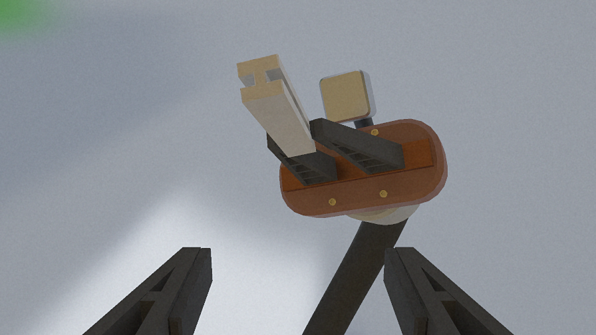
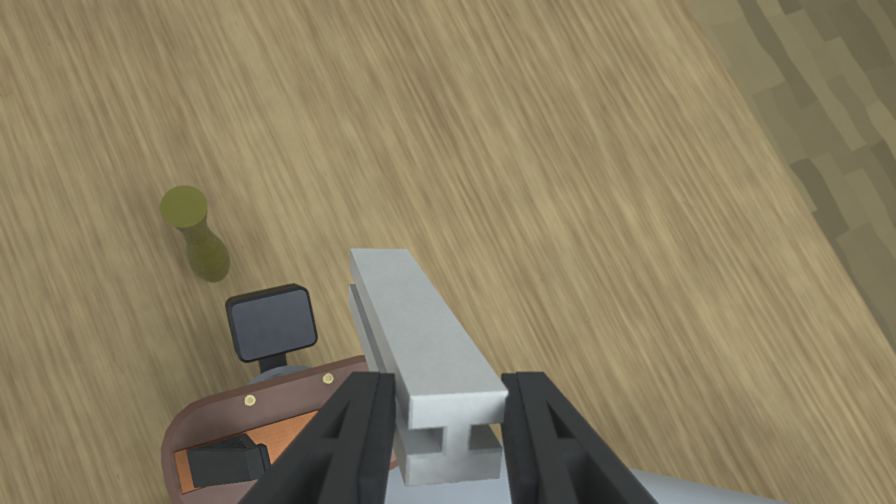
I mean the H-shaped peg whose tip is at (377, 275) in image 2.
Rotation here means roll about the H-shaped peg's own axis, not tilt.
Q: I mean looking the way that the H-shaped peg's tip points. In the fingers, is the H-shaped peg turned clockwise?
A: Yes

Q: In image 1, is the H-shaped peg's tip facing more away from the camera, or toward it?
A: Toward

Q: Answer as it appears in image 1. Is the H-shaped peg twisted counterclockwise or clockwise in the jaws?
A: Counterclockwise

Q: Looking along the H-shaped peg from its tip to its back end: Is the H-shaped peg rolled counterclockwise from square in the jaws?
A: Yes

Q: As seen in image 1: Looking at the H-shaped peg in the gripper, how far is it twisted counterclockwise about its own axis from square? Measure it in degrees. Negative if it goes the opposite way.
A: 4
